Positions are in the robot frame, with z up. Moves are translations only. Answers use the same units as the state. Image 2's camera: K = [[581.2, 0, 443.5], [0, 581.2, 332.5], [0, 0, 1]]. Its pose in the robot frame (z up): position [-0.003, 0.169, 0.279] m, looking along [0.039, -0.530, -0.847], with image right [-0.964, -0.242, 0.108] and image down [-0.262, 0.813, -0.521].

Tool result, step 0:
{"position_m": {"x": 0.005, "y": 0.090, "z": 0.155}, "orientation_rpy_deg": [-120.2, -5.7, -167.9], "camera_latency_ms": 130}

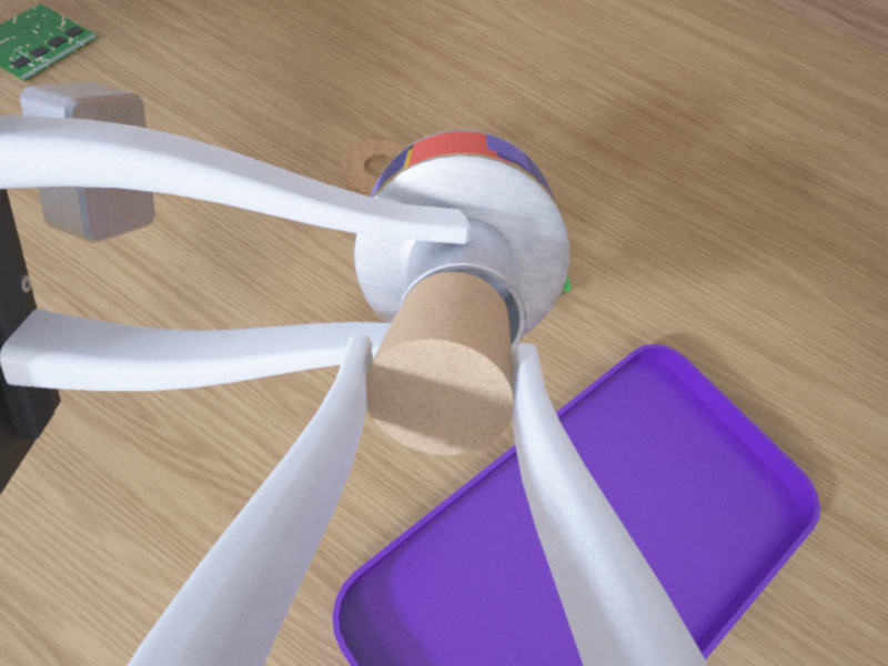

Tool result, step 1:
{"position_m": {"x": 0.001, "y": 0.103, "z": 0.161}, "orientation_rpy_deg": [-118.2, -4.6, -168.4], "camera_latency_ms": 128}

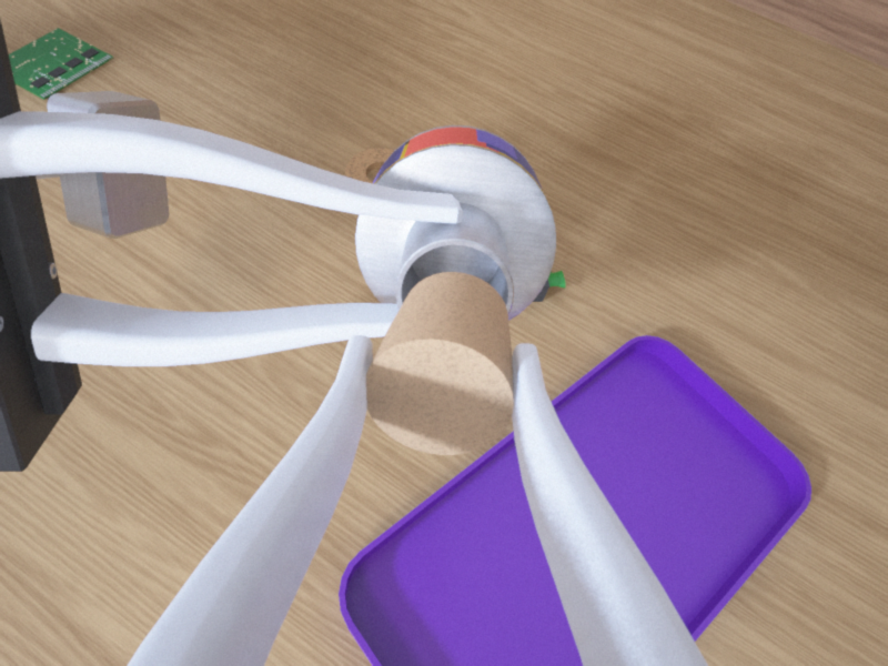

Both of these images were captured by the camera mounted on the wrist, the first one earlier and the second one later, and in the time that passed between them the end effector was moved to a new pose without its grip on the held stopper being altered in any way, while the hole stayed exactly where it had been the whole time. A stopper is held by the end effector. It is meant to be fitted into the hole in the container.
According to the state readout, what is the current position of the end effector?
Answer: {"x": 0.001, "y": 0.103, "z": 0.161}
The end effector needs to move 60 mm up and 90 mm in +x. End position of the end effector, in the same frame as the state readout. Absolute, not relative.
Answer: {"x": 0.091, "y": 0.103, "z": 0.221}
